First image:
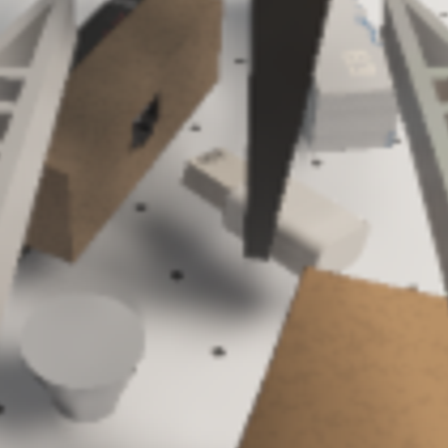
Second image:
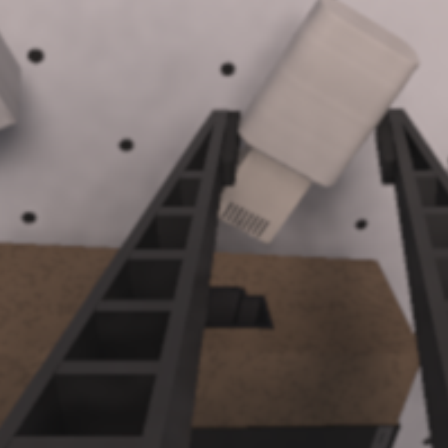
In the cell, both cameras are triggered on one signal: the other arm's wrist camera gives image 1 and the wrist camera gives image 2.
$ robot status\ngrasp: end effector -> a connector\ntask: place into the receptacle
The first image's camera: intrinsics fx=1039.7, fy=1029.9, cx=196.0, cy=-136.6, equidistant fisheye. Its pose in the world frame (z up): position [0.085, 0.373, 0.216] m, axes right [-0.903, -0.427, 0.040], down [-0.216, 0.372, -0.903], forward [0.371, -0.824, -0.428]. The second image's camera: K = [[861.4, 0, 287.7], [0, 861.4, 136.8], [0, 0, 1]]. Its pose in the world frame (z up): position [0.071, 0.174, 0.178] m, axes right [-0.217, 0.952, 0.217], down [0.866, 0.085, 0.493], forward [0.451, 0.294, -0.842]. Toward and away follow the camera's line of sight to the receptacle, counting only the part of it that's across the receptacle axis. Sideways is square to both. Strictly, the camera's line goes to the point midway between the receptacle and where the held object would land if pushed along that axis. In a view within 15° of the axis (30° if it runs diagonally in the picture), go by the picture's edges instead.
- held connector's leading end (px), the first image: (200, 164)
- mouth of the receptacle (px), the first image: (146, 121)
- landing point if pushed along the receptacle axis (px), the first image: (145, 145)
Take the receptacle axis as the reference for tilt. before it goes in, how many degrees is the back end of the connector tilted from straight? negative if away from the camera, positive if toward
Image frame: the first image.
+15.3°
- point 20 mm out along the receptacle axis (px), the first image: (227, 148)
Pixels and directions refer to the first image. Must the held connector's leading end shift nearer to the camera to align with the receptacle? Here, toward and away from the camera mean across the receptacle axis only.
yes
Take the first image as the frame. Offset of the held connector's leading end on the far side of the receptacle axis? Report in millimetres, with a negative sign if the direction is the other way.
5.1
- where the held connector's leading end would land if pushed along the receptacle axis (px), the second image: (224, 283)
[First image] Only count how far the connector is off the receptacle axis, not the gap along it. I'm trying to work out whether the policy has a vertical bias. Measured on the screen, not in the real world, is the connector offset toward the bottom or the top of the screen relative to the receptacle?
Bottom
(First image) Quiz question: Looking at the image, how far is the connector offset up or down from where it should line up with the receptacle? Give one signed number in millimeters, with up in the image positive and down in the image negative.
-5.4 mm
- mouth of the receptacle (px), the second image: (230, 311)
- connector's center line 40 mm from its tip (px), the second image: (368, 30)
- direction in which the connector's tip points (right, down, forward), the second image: [-0.53, 0.78, 0.35]
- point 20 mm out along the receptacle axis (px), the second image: (253, 215)
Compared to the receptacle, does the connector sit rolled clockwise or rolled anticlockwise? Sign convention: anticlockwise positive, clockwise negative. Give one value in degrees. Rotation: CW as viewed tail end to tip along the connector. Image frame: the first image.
-13.6
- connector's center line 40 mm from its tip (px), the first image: (340, 253)
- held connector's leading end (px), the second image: (239, 219)
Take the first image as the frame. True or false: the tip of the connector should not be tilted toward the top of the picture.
True
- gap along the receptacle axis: 14.0 mm
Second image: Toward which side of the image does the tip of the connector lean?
Left
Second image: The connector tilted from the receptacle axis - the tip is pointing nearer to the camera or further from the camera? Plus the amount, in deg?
nearer, 4.8°
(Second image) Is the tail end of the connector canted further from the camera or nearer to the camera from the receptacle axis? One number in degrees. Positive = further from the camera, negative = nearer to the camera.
4.8
